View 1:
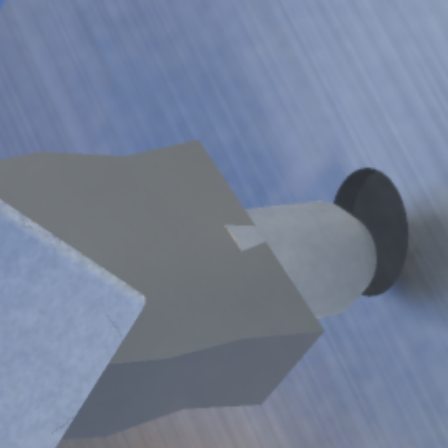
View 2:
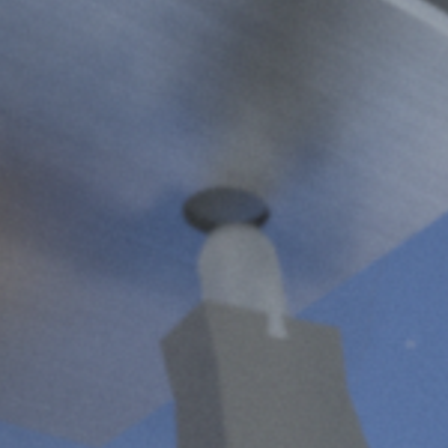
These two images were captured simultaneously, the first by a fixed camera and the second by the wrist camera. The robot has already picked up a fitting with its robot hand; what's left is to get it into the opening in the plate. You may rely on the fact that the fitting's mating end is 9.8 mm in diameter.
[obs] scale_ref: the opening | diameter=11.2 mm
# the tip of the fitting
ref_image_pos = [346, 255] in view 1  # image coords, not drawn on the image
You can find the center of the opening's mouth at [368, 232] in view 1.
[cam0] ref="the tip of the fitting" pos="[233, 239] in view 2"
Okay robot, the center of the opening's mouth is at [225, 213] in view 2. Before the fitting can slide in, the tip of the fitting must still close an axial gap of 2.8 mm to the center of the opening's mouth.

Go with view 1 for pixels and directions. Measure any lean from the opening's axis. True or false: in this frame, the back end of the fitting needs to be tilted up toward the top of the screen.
True

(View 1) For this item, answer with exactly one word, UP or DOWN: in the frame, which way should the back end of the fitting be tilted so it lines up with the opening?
UP

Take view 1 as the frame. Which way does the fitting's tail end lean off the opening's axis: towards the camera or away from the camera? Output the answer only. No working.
Towards

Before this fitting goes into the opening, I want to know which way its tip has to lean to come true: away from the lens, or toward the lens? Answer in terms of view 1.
Toward the lens

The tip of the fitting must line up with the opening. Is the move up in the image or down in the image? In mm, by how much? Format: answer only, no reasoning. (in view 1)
1.9 mm up

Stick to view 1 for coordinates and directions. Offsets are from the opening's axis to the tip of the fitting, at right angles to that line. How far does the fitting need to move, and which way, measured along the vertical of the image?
1.9 mm toward the top
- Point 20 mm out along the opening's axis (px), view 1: [171, 240]
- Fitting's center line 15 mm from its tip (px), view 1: [220, 273]
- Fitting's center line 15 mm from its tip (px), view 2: [252, 342]
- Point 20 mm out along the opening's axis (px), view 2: [219, 353]
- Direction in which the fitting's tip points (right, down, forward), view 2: [-0.19, -0.79, 0.59]
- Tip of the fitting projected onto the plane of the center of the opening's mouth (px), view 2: [234, 221]
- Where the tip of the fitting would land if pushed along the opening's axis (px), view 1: [372, 254]
